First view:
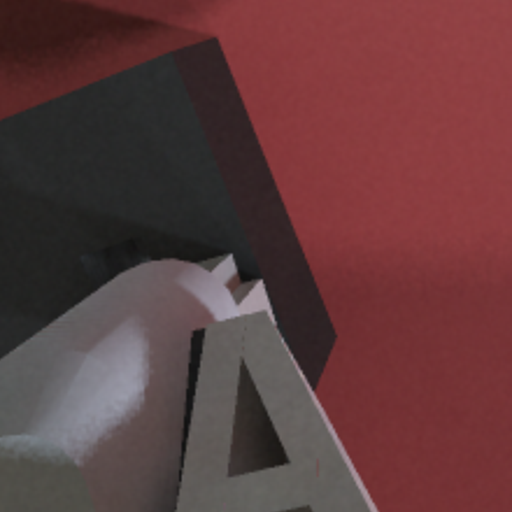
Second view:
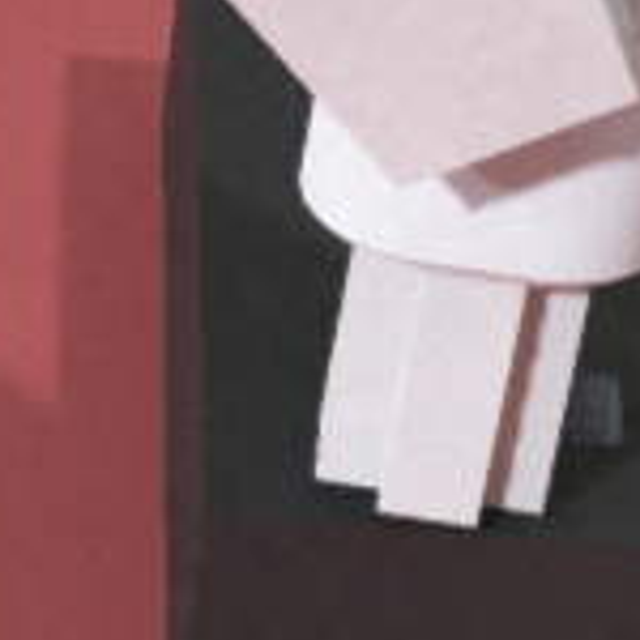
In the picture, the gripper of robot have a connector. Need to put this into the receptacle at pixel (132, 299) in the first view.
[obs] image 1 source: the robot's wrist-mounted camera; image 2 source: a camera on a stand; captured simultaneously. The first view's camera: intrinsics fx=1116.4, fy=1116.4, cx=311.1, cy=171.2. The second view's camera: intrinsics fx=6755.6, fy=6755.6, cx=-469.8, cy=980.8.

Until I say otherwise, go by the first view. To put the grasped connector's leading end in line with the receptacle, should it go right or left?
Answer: Left

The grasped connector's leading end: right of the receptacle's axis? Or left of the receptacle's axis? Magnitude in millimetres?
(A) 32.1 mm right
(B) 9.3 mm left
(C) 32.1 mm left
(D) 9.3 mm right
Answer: D

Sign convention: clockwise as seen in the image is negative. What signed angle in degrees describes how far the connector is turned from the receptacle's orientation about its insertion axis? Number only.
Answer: -4

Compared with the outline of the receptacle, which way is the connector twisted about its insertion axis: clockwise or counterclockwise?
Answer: It's twisted clockwise.

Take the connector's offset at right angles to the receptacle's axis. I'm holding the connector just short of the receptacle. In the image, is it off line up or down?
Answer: down

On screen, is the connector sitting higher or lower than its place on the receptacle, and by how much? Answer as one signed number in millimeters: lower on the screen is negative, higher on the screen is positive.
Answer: -0.9 mm

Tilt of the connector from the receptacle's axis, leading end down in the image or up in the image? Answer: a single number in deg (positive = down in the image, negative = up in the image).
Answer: 3

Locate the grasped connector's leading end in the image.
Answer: (219, 314)

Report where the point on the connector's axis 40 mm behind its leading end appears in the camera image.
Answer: (79, 472)

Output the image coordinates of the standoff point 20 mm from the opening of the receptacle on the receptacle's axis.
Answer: (59, 370)

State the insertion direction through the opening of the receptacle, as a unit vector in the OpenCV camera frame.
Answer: [0.16, -0.20, 0.97]

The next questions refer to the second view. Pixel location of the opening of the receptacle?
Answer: (504, 401)

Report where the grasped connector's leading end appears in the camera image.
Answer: (429, 466)

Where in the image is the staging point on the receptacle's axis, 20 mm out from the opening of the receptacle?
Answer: (556, 59)

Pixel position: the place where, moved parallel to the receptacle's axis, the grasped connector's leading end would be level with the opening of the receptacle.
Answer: (428, 475)

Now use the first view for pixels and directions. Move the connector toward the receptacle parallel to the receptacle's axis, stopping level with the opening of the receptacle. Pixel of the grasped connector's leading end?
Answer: (220, 313)

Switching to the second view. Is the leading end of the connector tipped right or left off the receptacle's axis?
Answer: Left

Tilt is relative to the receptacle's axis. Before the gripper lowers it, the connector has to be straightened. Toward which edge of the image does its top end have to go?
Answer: Left

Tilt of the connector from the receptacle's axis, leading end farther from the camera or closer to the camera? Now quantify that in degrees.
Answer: Farther, 1 deg
